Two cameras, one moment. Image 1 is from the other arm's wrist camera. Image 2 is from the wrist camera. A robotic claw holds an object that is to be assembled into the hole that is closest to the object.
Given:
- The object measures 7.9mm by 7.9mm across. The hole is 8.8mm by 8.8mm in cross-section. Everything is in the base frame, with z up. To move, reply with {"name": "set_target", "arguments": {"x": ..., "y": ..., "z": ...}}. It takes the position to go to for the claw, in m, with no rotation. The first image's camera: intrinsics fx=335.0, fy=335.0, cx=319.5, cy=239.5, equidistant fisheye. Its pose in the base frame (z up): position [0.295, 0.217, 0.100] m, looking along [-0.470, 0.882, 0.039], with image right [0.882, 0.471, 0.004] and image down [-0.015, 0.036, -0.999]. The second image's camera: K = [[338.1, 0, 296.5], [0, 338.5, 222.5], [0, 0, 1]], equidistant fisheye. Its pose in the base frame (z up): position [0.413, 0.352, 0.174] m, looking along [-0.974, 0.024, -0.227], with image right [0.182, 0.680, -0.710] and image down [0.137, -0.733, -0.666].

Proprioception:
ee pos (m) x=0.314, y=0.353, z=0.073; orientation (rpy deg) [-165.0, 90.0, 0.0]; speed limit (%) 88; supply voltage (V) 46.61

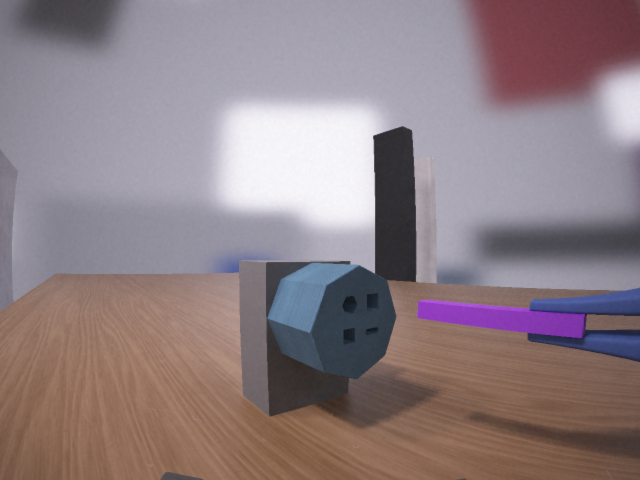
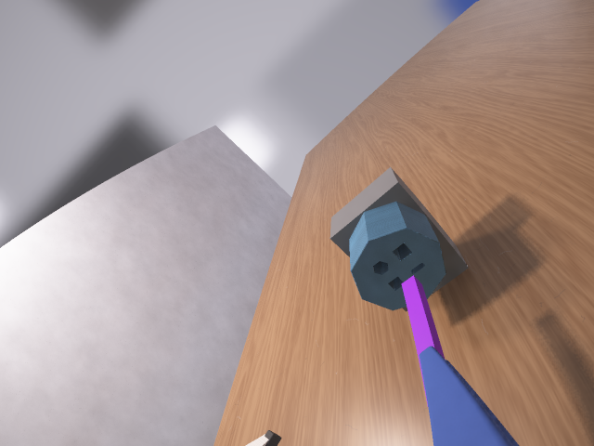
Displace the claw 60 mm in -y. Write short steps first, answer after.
Now at x=0.314, y=0.353, z=0.073
Move by x=0.000, y=-0.060, z=0.000
x: 0.314 + 0.000 = 0.314
y: 0.353 - 0.060 = 0.293
z: 0.073 + 0.000 = 0.073
Answer: {"name": "set_target", "arguments": {"x": 0.314, "y": 0.293, "z": 0.073}}
